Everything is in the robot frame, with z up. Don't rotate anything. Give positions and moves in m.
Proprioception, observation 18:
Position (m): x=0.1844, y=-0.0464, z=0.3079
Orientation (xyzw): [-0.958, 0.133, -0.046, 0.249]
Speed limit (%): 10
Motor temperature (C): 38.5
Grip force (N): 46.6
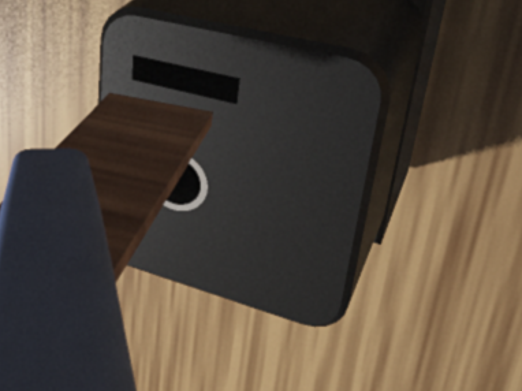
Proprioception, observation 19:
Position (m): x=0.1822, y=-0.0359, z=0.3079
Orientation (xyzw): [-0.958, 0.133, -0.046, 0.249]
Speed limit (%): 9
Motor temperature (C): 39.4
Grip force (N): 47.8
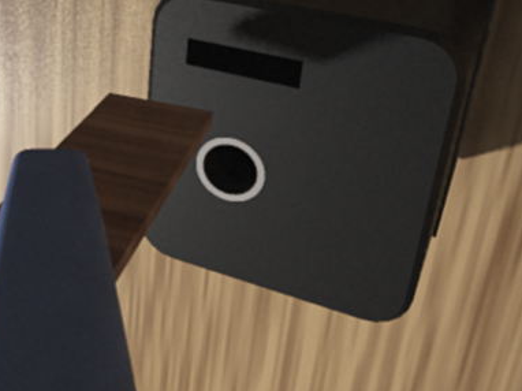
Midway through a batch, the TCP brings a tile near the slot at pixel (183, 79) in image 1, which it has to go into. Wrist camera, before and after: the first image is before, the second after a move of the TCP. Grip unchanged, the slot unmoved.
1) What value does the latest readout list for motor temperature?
39.4 C
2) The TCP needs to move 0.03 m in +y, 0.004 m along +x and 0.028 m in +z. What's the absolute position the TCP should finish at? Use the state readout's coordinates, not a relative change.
x=0.1862, y=-0.0059, z=0.3359
